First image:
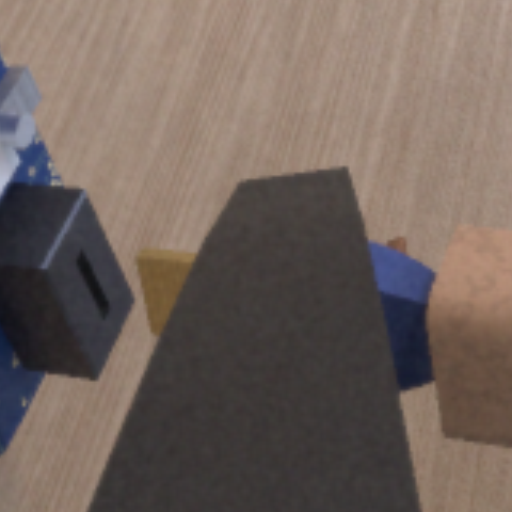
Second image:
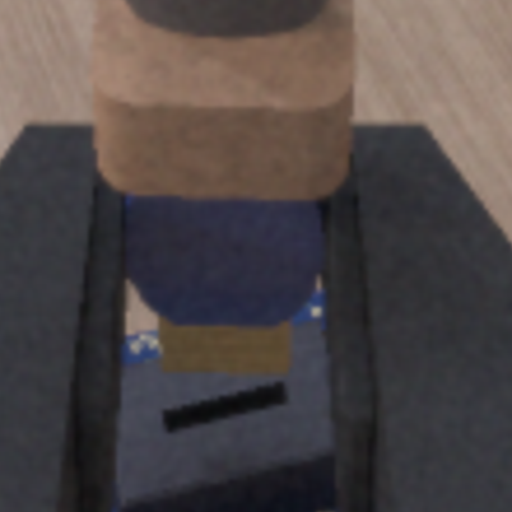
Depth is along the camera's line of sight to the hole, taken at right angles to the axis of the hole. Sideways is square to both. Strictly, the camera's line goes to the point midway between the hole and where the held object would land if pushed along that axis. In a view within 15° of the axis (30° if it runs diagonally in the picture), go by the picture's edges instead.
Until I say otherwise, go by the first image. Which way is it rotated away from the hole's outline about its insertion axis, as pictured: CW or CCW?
CW
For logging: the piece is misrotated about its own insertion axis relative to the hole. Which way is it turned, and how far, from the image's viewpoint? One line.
clockwise 16 degrees
